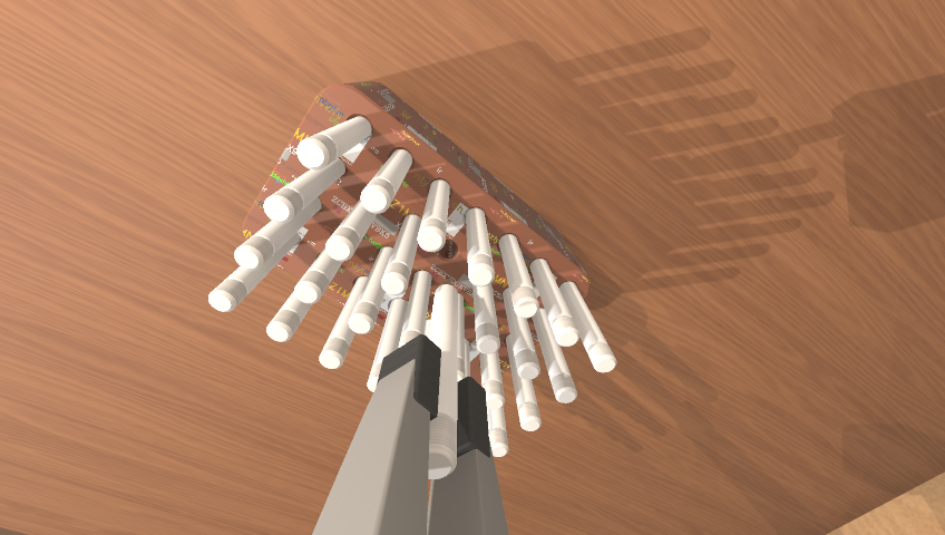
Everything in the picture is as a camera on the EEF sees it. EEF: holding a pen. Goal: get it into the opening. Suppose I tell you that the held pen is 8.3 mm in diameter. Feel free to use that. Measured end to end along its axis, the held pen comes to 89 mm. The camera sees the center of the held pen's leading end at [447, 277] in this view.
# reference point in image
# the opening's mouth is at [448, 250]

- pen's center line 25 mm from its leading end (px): [445, 305]
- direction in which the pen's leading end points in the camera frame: [-0.03, -0.35, 0.94]
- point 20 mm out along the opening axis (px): [446, 271]
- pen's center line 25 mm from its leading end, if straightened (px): [445, 313]
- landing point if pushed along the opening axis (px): [449, 254]
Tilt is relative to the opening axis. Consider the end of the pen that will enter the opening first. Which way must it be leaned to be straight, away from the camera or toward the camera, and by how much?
Toward the camera, 6.8°
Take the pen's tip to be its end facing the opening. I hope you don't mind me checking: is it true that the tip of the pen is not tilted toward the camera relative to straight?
Yes
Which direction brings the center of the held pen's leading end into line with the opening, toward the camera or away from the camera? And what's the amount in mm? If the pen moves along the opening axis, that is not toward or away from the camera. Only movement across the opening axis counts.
1.8 mm toward
